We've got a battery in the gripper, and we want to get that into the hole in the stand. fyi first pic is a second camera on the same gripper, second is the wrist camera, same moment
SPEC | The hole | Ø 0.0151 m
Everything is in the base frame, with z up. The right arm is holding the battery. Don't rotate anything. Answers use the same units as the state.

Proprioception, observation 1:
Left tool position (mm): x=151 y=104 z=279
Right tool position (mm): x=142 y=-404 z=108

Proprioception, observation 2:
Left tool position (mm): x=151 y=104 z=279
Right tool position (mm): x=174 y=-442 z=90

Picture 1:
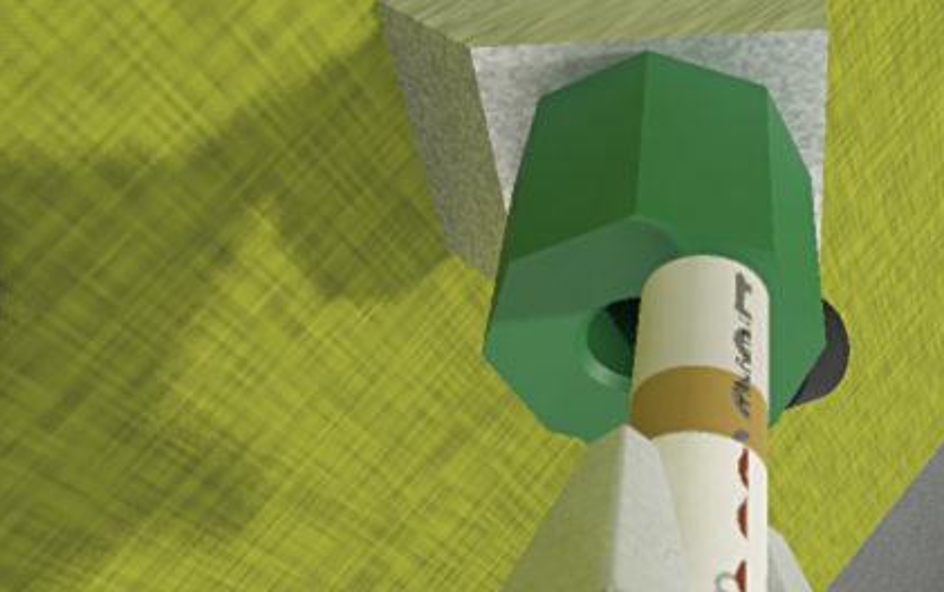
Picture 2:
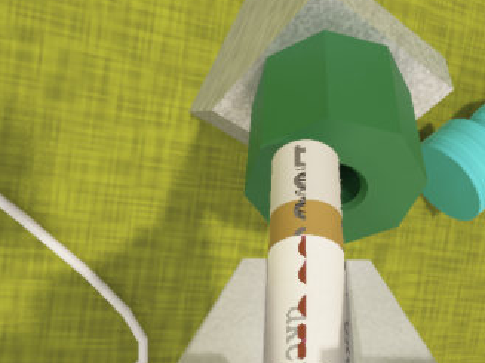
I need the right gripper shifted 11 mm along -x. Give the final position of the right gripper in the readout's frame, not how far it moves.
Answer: x=163 y=-442 z=90

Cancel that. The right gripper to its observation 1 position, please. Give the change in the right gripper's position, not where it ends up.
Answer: x=-32 y=38 z=18
